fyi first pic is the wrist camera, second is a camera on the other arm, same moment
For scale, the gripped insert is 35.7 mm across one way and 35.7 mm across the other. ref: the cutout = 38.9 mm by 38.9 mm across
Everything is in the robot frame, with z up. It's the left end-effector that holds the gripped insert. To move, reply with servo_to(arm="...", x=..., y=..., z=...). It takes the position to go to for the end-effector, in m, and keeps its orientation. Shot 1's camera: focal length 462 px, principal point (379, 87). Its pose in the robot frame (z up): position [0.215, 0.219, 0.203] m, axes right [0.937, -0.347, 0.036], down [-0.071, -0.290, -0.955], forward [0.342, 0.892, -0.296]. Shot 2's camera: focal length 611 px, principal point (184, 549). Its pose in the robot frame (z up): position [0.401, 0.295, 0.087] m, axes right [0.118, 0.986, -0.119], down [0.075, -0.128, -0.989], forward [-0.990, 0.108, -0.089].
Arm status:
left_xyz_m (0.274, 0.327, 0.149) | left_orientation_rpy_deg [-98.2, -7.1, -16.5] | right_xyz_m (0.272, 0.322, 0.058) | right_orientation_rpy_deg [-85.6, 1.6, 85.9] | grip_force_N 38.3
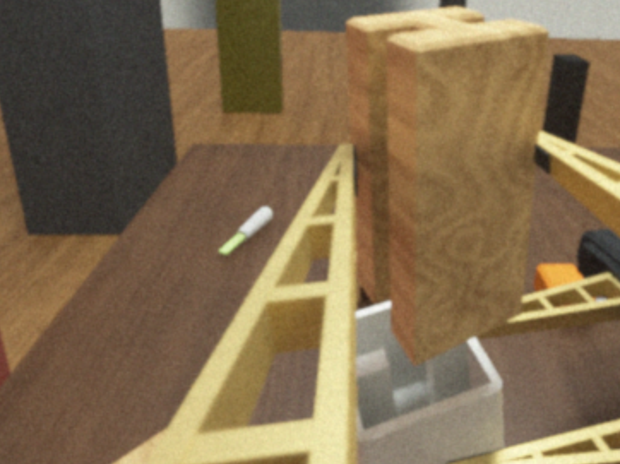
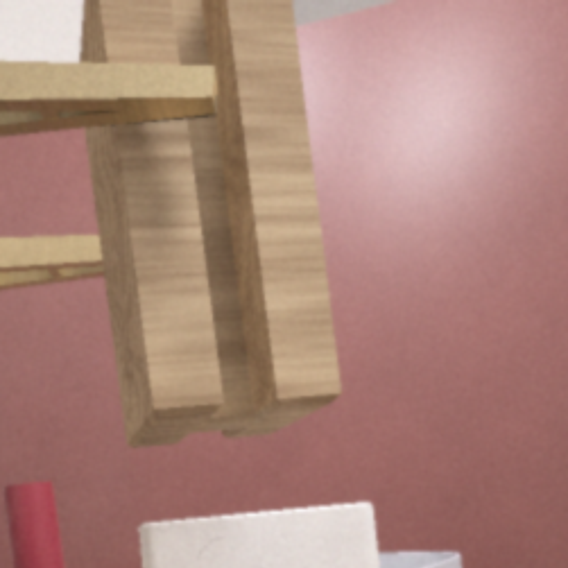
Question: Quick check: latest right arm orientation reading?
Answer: [-85.6, 1.6, 85.9]

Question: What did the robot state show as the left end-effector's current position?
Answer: (0.274, 0.327, 0.149)
